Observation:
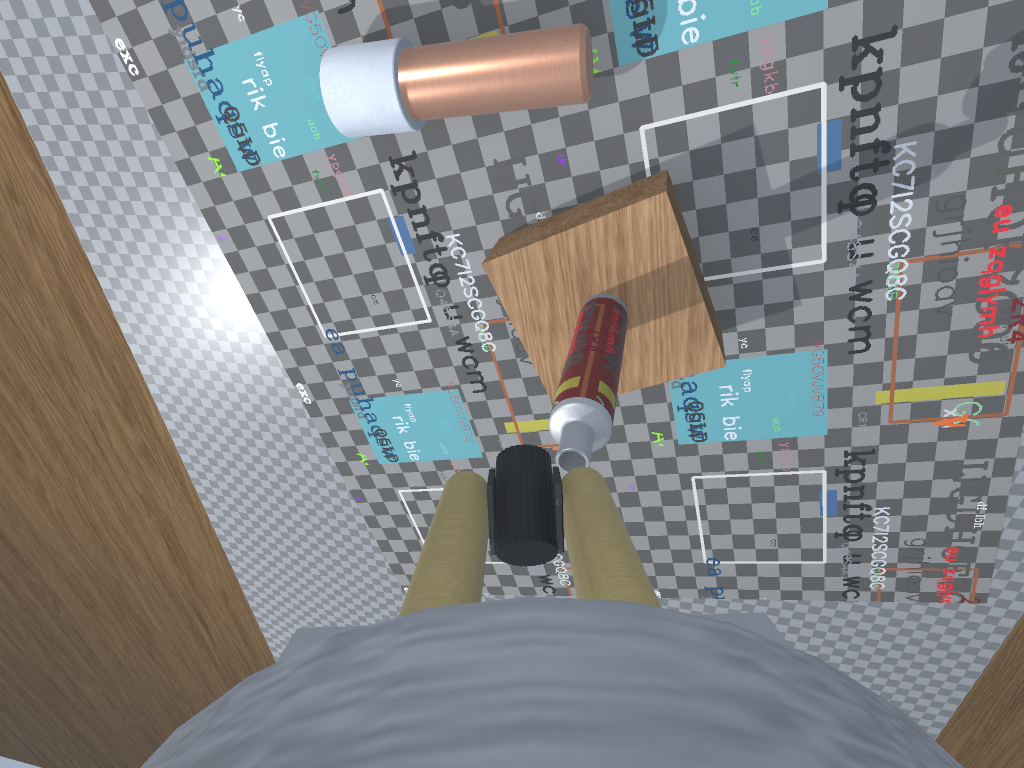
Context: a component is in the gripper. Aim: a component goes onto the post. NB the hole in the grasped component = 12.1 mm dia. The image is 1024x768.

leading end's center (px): (523, 459)
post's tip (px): (572, 462)
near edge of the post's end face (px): (576, 449)
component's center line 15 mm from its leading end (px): (525, 504)
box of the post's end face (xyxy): [555, 449, 589, 475]
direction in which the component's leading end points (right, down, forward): [-0.02, -0.77, 0.64]
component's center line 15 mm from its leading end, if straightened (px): (512, 494)
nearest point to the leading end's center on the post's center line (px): (567, 482)
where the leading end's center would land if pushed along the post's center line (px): (529, 440)
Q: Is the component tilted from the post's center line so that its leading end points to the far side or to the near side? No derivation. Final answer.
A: near side
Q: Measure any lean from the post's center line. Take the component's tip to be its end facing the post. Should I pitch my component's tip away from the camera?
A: Yes.
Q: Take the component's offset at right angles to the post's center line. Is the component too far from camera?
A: No
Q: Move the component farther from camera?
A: Yes
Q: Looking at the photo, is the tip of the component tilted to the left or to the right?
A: To the left.
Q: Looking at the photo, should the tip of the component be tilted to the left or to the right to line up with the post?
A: To the right.
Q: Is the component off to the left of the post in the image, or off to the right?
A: It's off to the left.
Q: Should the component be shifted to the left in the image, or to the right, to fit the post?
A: It should be shifted to the right.
